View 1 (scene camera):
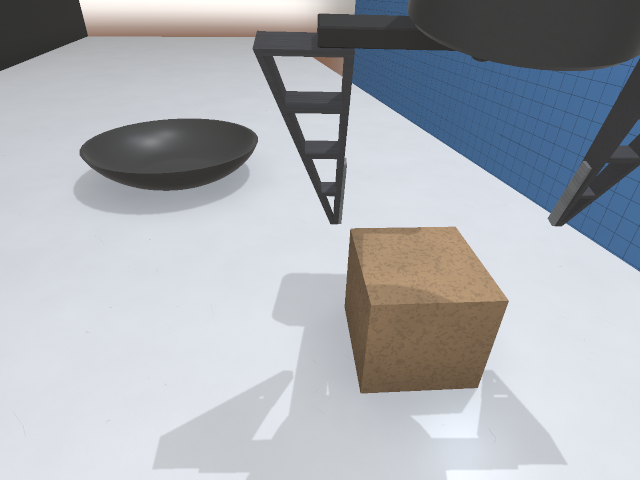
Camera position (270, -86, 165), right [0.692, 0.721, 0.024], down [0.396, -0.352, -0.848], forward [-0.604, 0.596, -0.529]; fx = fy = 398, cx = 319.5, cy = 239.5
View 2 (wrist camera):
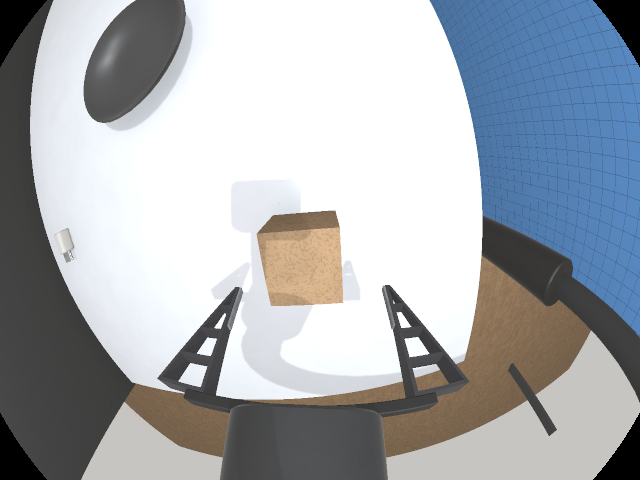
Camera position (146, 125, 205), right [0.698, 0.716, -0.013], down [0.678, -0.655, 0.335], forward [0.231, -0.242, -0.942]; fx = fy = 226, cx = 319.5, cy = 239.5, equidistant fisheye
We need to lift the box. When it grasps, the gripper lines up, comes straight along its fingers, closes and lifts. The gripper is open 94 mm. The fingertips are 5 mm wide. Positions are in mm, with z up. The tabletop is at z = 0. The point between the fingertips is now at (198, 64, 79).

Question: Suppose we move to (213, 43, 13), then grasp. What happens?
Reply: It's held firmly, and lifts cleanly.

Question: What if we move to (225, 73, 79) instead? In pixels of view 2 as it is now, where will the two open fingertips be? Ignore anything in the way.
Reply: (280, 306) and (413, 301)
